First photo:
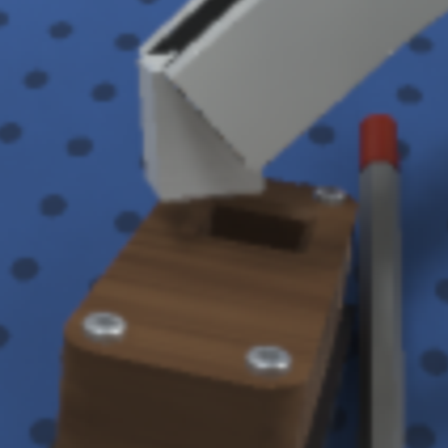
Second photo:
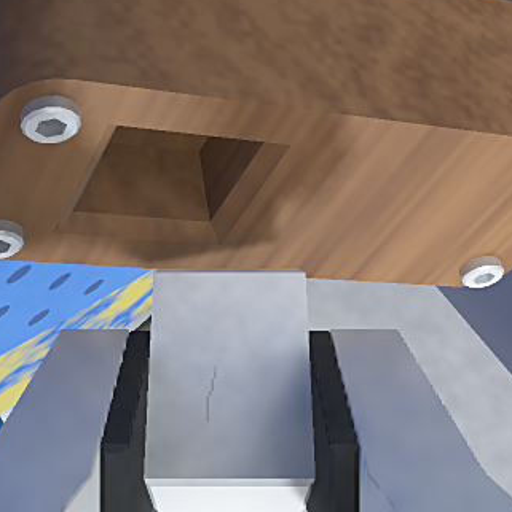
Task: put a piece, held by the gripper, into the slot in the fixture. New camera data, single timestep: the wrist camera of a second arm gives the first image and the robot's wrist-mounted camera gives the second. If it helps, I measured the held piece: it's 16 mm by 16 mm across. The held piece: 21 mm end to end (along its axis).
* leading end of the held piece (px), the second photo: [229, 292]
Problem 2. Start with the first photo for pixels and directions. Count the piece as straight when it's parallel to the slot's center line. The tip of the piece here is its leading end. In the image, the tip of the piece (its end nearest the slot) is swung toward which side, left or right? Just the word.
right
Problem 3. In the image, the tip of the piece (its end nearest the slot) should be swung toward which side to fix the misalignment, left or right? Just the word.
left
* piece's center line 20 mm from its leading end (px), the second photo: [229, 493]
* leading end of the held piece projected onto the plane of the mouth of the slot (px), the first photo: [197, 231]
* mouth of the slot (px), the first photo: [253, 220]
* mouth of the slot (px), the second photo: [169, 190]
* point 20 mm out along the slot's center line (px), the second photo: [192, 369]
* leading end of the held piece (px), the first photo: [203, 186]
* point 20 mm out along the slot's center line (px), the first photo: [268, 106]
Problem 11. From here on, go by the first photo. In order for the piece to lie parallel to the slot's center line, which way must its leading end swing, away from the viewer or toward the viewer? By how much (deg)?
away, 7°
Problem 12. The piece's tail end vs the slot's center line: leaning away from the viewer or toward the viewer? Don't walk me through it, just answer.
away
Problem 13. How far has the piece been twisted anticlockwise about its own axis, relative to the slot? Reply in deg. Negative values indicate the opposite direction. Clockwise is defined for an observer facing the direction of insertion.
23
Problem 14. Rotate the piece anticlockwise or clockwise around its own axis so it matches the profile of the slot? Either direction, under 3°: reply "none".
clockwise
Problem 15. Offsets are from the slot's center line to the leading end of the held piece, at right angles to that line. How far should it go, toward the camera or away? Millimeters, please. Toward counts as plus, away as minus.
-7.7 mm
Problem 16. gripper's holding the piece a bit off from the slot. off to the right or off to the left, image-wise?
to the left
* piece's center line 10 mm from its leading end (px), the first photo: [199, 125]
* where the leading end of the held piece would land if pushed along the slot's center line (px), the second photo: [219, 231]
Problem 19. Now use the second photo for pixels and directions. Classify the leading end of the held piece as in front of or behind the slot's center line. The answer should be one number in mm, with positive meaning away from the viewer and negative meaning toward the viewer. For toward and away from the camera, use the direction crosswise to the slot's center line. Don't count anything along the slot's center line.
10.6
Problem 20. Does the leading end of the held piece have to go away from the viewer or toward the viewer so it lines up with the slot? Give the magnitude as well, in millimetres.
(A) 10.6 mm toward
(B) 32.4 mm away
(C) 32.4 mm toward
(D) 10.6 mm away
A
